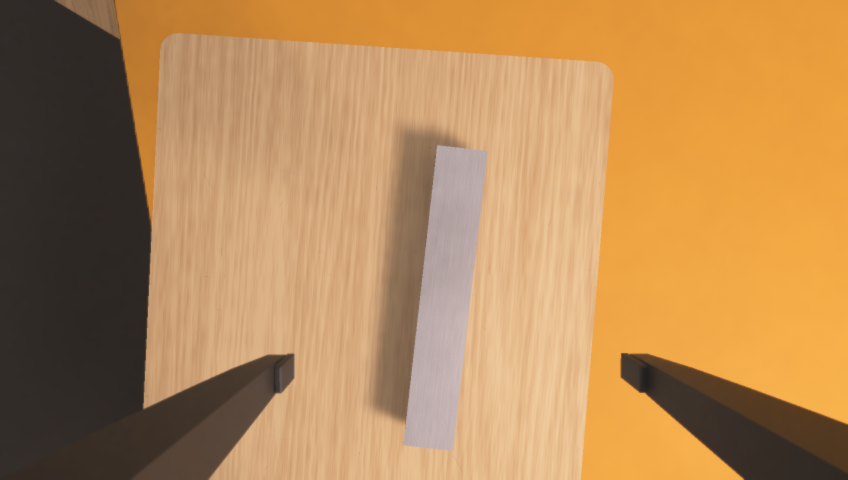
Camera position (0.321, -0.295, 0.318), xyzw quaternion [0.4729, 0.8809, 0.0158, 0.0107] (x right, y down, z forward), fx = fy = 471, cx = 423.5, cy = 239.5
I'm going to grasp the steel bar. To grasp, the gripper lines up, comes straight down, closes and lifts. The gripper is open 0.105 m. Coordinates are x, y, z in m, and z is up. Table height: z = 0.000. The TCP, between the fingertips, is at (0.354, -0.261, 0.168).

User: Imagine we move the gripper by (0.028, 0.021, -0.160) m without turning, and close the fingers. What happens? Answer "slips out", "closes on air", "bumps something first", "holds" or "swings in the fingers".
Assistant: swings in the fingers
